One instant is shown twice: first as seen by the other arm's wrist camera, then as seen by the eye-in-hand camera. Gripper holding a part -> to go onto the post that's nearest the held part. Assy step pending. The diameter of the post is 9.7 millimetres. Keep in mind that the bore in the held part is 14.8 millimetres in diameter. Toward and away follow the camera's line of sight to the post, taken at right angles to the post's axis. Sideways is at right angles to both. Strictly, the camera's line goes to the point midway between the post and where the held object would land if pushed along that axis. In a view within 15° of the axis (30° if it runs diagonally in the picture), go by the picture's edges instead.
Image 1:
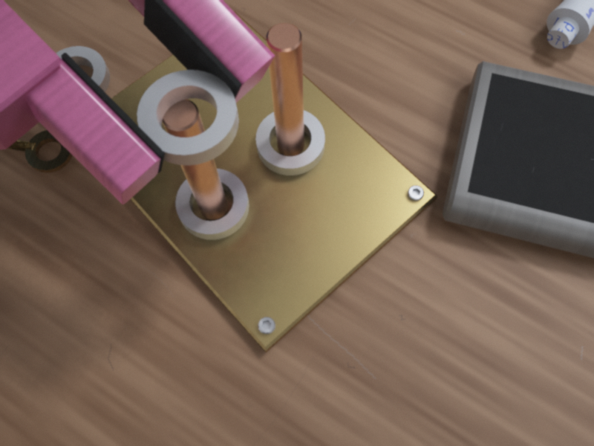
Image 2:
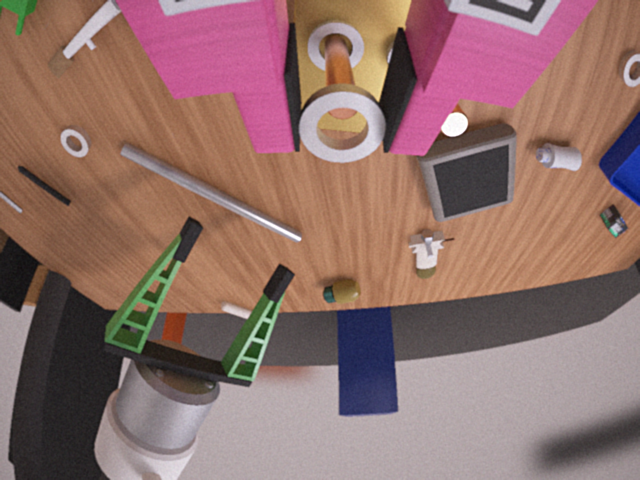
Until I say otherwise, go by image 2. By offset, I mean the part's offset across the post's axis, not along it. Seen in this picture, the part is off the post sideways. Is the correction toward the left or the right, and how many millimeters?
Toward the right, 1 mm

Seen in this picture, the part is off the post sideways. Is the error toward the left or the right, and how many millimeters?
Toward the left, 1 mm

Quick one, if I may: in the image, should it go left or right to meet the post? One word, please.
right

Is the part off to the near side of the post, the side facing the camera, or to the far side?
far

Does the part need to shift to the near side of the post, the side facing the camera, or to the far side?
near

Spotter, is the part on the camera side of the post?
No
